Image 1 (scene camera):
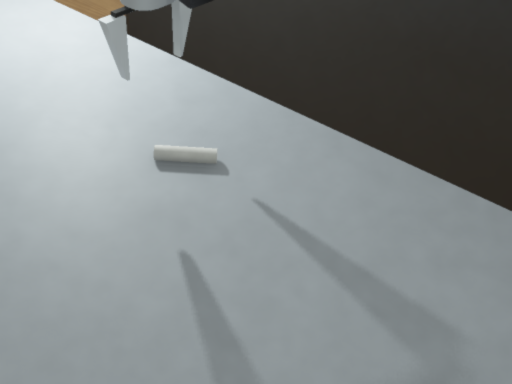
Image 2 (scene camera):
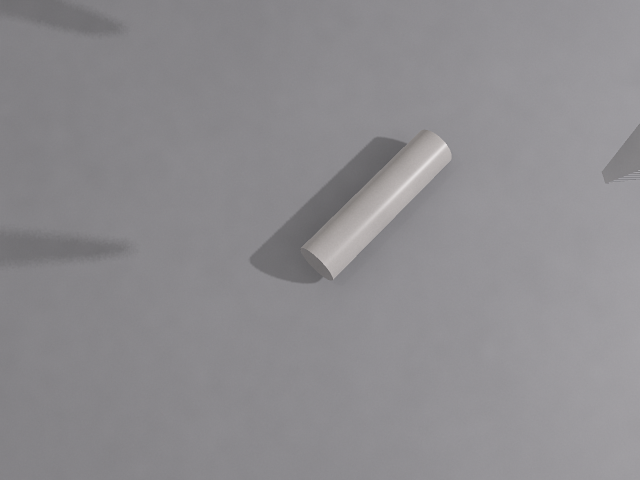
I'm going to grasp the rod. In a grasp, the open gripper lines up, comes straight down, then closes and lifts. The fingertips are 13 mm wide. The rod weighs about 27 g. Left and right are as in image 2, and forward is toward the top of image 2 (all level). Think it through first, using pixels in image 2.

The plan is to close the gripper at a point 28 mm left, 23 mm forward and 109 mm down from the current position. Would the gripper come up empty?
Open fingertips: (427, 76) and (463, 232)
Their height above the table: 10 mm
Way in: clear.
The fingers overlap it by 11 mm from their tips.
They meet a corner or a slope.
That's too steep for friction to hold.
Answer: Yes
